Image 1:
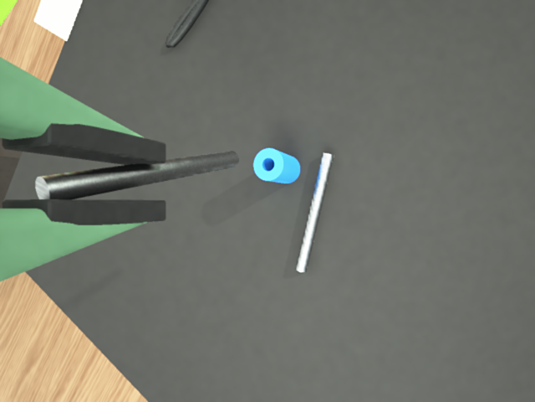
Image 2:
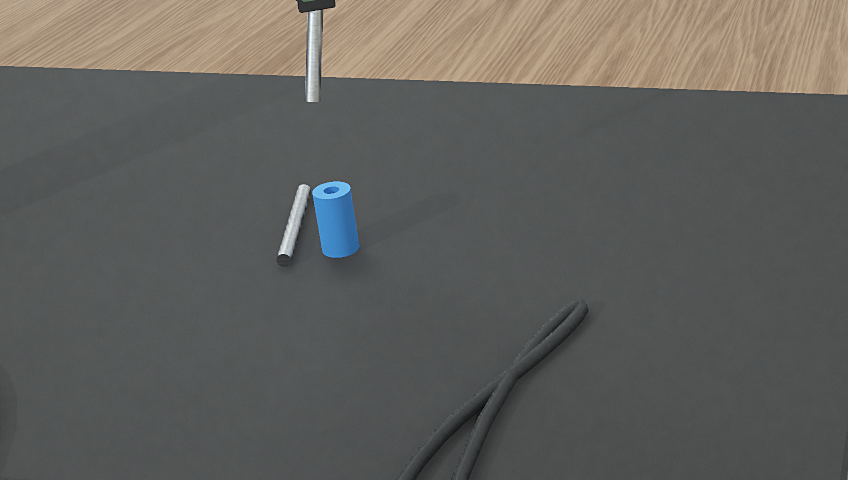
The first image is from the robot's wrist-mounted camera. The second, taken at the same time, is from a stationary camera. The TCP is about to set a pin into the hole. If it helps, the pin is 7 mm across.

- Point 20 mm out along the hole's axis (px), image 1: (252, 160)
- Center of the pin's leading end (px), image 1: (232, 159)
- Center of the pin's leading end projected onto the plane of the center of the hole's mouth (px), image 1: (271, 168)
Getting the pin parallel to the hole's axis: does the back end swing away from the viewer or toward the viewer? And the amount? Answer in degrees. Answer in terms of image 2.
Toward, 13 degrees
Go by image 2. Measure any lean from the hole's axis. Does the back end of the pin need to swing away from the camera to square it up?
No
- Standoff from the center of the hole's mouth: 43.6 mm
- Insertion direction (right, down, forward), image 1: [0.37, 0.00, 0.93]
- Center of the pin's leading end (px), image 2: (312, 101)
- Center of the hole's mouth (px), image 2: (331, 190)
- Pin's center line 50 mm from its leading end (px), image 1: (124, 177)
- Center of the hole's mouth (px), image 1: (268, 164)
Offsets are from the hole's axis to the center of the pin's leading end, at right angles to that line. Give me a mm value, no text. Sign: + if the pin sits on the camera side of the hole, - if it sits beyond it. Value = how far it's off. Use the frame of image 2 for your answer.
-2.3
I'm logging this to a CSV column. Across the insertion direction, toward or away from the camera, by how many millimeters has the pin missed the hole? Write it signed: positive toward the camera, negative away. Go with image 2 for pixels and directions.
-2.3
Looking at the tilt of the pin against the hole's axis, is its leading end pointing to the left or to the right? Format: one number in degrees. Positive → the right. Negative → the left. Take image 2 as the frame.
-11
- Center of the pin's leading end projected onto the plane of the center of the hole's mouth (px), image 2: (327, 188)
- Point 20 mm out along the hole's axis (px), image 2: (324, 150)
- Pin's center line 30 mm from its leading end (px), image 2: (314, 32)
